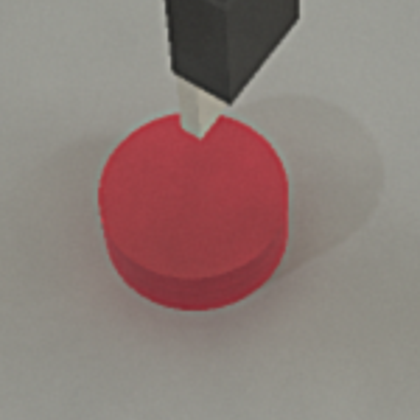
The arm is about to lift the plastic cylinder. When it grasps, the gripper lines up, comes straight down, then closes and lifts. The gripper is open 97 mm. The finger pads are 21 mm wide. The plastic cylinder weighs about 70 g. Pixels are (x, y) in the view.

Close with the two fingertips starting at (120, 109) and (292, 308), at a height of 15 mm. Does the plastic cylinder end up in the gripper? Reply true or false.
true
